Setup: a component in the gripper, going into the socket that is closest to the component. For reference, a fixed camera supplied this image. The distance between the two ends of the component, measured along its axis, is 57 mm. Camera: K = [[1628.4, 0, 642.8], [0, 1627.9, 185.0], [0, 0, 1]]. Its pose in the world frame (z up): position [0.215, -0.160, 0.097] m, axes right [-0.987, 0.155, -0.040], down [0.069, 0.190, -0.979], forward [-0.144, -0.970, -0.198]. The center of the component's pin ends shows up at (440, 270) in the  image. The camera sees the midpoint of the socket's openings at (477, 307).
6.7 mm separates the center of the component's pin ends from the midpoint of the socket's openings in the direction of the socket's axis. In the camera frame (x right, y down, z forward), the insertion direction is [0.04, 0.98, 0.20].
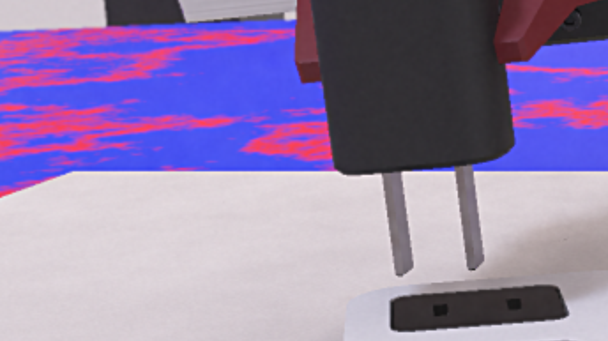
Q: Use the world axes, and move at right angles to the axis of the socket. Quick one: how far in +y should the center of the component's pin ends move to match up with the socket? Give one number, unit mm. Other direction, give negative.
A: +1
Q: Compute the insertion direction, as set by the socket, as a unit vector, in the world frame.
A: [0.00, 0.00, -1.00]
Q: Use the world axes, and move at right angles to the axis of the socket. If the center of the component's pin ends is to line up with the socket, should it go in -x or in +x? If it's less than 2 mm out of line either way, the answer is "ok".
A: -x
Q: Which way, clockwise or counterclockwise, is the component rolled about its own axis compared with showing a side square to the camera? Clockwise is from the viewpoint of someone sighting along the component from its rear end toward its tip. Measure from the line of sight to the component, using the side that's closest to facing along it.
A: clockwise
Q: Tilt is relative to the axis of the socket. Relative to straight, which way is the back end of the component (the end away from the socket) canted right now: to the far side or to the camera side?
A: Far side
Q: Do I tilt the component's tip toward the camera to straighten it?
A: No.
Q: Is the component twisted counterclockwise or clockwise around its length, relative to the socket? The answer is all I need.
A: clockwise
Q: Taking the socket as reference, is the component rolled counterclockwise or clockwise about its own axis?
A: clockwise
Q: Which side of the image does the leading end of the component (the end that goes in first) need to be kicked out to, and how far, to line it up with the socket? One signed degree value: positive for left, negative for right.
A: 4°
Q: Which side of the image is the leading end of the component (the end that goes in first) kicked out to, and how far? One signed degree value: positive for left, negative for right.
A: -4°
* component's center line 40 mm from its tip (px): (410, 38)
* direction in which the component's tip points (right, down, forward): [0.11, 0.98, 0.15]
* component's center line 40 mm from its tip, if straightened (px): (425, 38)
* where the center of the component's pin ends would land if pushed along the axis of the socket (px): (443, 307)
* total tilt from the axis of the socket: 5°
